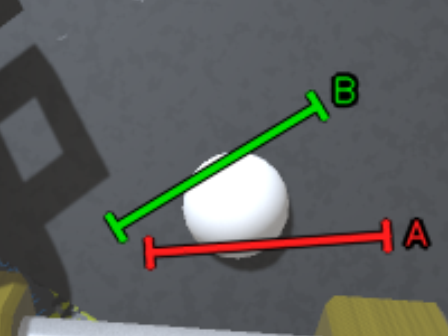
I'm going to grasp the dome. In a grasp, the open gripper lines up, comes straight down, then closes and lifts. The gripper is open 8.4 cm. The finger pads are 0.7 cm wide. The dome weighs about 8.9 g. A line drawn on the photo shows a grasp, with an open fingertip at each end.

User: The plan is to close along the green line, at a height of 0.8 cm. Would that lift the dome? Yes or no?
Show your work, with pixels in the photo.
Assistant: Open fingertips: (115, 227) and (317, 105)
Way in: clear.
The fingers overlap it by 0.7 cm from their tips.
They meet a corner or a slope.
That's too steep for friction to hold.
Answer: No
